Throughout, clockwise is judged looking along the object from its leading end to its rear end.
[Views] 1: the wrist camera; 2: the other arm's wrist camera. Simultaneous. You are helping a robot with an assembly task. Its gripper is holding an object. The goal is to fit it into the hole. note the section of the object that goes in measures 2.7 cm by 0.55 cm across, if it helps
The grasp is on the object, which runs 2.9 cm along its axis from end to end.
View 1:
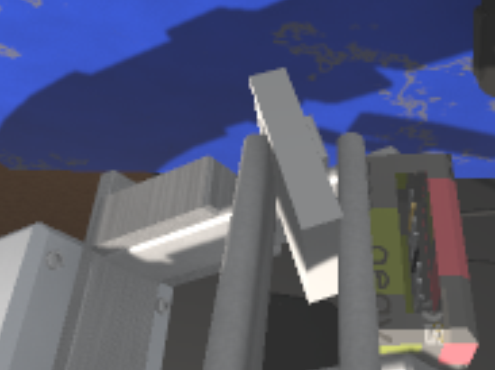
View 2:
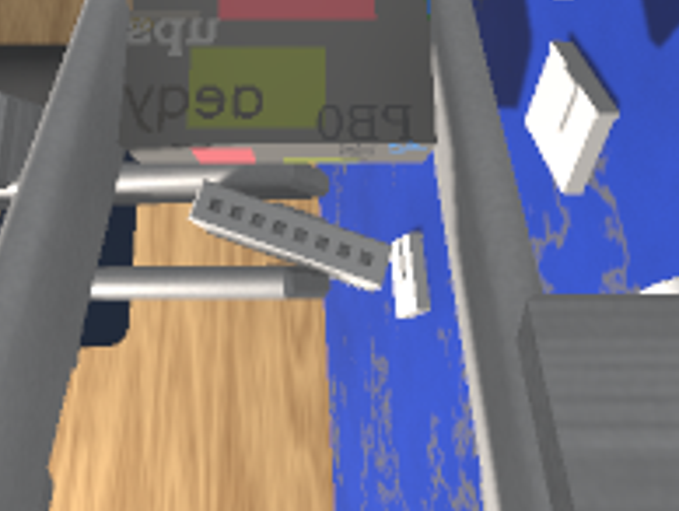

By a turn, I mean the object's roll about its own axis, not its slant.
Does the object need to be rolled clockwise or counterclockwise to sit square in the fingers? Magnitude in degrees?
counterclockwise, 18.5°

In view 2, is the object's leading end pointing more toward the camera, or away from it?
toward
